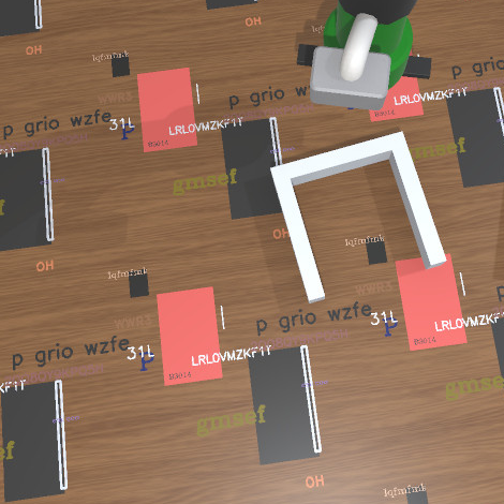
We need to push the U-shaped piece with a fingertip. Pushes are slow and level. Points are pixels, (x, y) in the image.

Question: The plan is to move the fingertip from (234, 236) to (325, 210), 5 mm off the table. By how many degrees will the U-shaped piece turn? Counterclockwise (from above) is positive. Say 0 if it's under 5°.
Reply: 0
